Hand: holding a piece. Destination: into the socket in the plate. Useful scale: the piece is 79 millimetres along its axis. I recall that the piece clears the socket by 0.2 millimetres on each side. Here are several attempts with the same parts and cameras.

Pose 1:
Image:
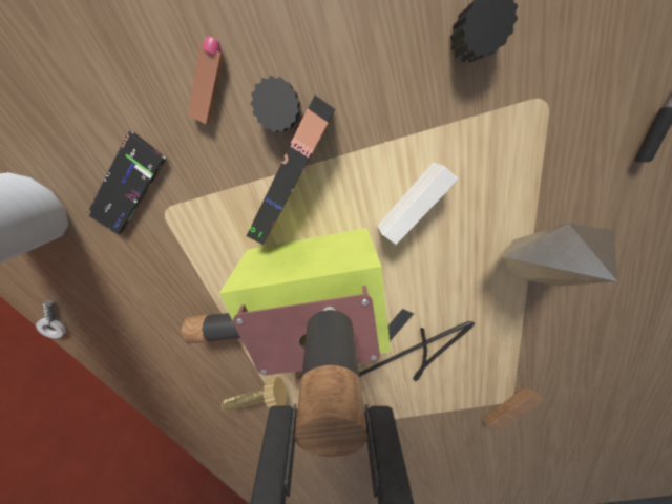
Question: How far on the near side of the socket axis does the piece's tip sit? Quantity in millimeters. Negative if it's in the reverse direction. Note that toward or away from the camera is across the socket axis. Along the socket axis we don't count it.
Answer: 32
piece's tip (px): [329, 311]
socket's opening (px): [311, 342]
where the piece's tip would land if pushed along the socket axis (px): [329, 310]
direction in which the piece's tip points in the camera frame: [0.01, -0.47, 0.88]

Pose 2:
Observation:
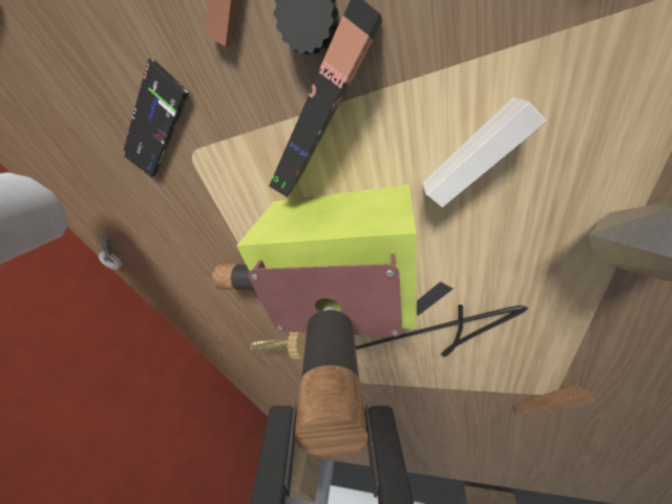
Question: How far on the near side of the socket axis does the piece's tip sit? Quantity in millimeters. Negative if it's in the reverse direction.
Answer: 0
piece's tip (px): [329, 311]
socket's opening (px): [327, 307]
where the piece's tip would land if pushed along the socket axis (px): [330, 308]
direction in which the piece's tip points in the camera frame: [0.01, -0.47, 0.88]

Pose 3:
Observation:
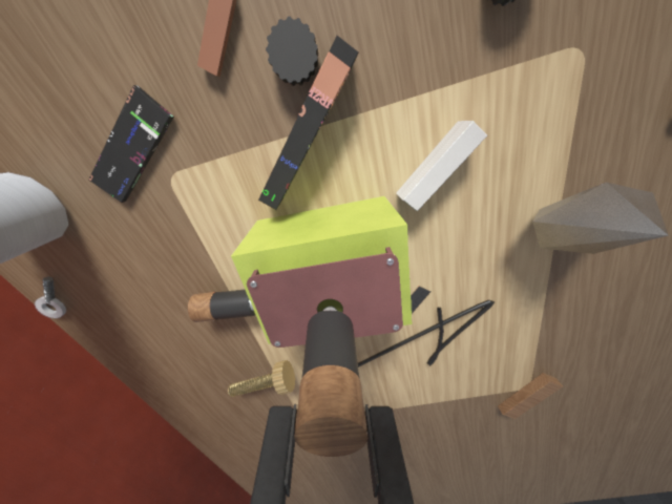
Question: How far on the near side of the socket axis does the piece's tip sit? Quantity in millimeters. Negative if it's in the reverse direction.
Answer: 0
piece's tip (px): [330, 311]
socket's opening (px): [330, 309]
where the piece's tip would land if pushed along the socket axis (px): [330, 309]
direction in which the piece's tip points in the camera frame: [0.01, -0.47, 0.88]

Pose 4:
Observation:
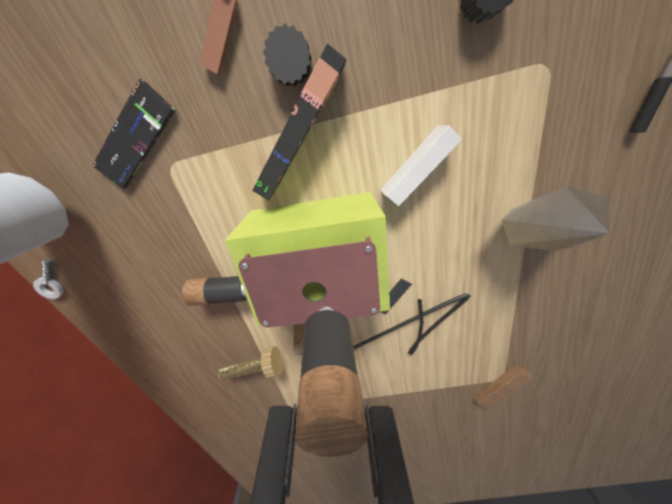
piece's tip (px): [326, 311]
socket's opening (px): [314, 292]
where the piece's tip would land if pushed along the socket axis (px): [326, 292]
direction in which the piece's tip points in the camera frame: [-0.02, -0.47, 0.88]

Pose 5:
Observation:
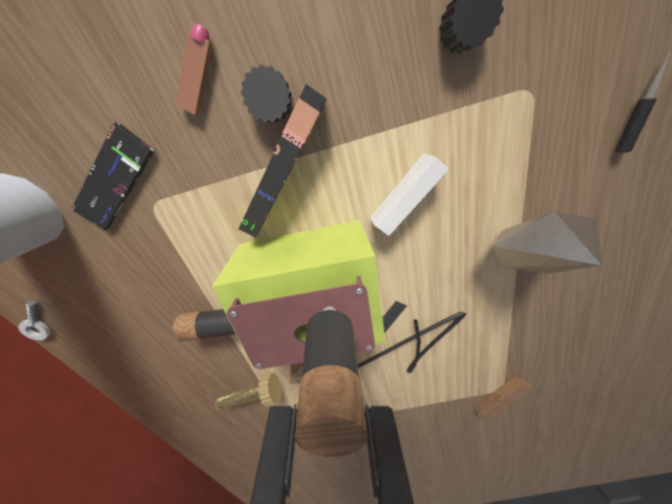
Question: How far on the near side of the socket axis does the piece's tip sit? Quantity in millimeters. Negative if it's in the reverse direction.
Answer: 25
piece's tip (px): [329, 311]
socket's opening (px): [306, 333]
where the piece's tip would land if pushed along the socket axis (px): [329, 307]
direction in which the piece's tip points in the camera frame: [0.01, -0.47, 0.88]

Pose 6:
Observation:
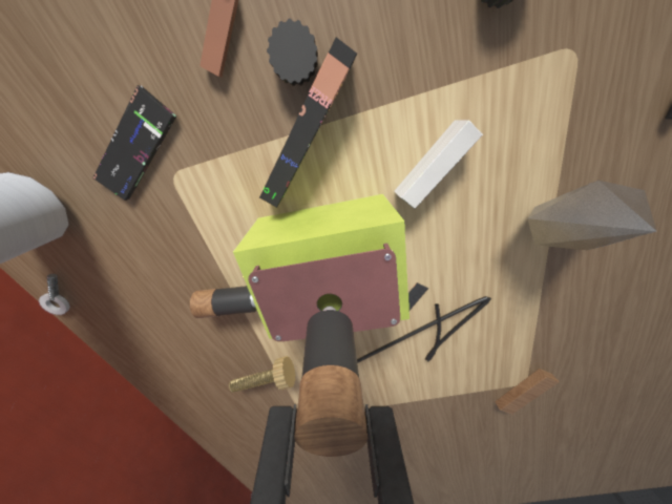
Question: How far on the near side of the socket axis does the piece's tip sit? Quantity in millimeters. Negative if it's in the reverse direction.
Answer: 0
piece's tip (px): [329, 311]
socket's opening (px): [329, 304]
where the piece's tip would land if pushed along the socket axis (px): [329, 304]
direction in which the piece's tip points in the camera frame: [0.01, -0.47, 0.88]

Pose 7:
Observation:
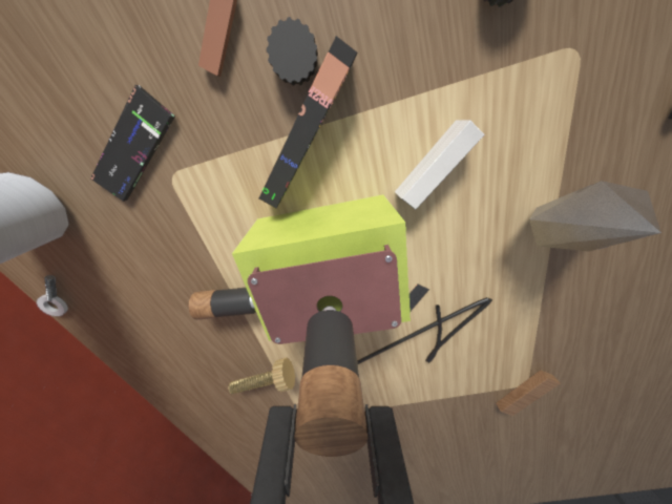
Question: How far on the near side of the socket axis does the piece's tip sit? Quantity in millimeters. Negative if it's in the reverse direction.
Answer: 0
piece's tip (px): [329, 311]
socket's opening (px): [329, 306]
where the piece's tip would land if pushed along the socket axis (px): [329, 306]
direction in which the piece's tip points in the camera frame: [0.01, -0.47, 0.88]

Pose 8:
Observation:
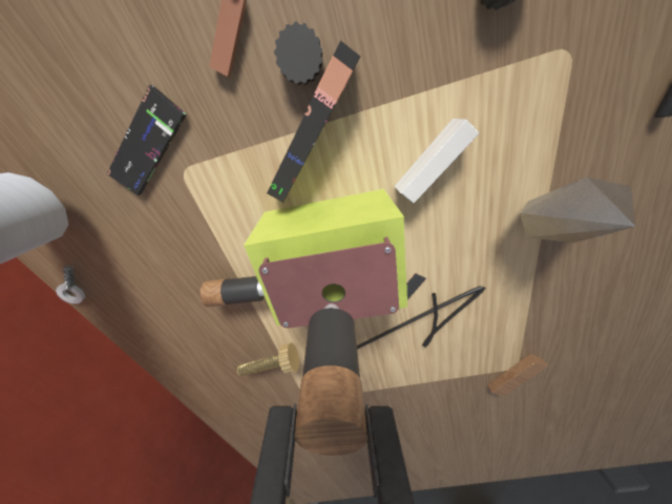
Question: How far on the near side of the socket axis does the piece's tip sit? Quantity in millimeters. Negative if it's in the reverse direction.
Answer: 6
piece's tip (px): [331, 308]
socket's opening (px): [333, 293]
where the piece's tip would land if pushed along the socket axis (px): [331, 287]
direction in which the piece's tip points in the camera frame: [0.03, -0.50, 0.86]
